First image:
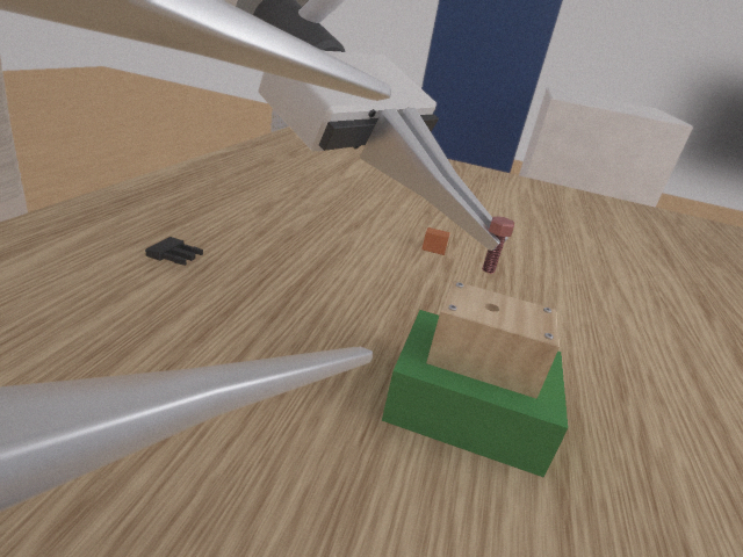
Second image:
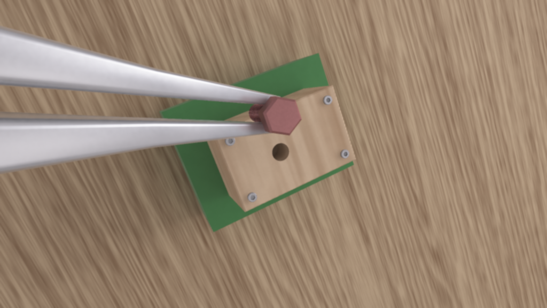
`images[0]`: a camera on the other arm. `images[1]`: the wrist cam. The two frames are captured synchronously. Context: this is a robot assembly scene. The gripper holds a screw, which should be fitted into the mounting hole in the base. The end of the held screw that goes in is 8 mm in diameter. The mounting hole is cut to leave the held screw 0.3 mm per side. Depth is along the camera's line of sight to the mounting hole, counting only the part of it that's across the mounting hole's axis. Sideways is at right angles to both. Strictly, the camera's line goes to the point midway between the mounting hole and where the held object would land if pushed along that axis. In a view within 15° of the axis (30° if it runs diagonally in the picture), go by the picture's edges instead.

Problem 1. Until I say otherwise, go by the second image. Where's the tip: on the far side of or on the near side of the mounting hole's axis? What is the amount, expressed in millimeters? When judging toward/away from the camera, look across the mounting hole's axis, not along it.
Near side, 18.2 mm
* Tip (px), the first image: (488, 270)
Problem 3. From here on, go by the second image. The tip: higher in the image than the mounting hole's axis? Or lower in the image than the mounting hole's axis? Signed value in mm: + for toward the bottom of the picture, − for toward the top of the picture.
-14.8
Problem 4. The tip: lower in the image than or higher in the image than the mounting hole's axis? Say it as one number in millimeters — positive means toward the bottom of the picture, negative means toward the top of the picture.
-14.8
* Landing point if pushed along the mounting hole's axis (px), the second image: (250, 112)
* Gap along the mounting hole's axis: 11.0 mm
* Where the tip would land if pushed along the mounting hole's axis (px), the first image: (483, 286)
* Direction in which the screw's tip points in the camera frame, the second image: [-0.32, -0.14, 0.94]
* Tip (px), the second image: (257, 112)
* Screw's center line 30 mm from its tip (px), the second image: (281, 116)
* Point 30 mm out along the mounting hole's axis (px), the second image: (306, 160)
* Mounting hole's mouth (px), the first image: (491, 307)
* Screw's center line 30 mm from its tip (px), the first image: (502, 223)
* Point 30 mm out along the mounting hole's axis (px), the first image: (507, 259)
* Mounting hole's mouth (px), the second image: (280, 152)
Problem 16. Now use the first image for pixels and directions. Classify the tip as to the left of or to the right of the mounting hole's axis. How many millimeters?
Left, 8.2 mm
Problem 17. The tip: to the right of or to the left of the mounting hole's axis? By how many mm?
Left, 8.2 mm
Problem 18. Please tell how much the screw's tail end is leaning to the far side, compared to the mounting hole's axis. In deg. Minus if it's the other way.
-1
